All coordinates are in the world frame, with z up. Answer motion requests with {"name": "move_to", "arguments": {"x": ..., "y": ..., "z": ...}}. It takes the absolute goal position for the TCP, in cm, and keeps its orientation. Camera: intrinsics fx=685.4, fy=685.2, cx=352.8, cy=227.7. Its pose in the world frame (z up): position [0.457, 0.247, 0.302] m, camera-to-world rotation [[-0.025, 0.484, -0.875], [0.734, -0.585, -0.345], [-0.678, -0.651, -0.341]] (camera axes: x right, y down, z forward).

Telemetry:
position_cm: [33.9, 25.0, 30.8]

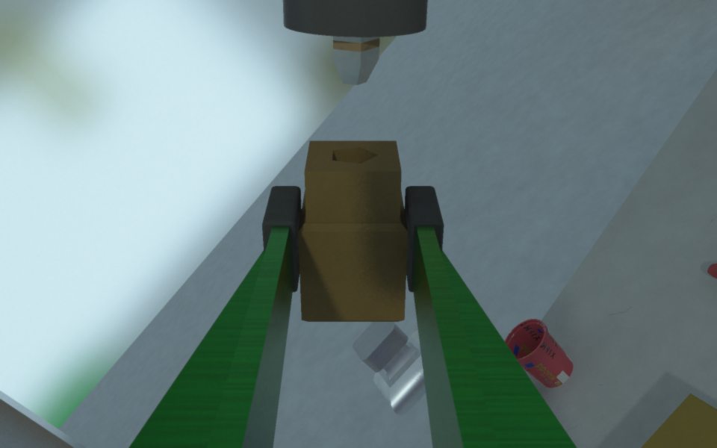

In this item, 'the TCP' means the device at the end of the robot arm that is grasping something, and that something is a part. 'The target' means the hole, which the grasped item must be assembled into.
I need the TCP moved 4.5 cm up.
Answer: {"name": "move_to", "arguments": {"x": 33.9, "y": 25.0, "z": 35.3}}
